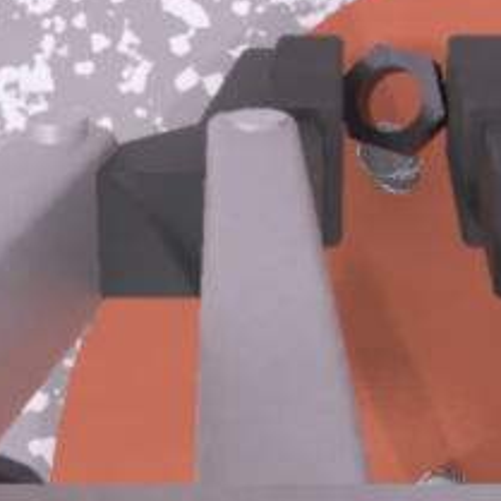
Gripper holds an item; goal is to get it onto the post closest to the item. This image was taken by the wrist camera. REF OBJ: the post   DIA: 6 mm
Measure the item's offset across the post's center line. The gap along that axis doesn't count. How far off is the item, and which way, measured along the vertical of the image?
2.9 mm toward the top

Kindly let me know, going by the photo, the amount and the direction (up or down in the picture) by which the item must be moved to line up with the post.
Down, 2.9 mm

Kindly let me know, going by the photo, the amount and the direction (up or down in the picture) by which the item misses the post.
Up, 2.9 mm

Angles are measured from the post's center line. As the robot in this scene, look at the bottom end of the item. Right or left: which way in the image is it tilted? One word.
right

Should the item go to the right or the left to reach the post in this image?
The left

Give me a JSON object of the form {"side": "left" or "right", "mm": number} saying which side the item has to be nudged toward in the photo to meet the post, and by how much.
{"side": "left", "mm": 2.4}

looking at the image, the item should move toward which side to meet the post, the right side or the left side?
the left side
